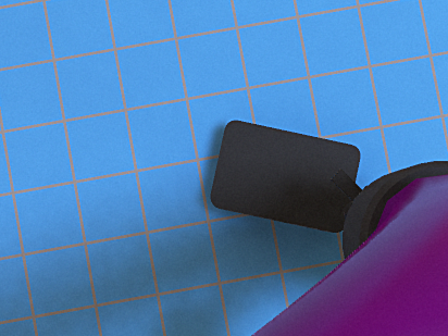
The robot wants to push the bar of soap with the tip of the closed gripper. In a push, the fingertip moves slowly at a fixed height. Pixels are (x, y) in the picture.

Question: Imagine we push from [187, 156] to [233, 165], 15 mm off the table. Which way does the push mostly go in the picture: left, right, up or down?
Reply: right

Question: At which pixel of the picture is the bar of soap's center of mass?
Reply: [284, 177]

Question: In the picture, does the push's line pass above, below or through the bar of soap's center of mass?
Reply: Through it

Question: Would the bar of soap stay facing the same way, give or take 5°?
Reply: Yes
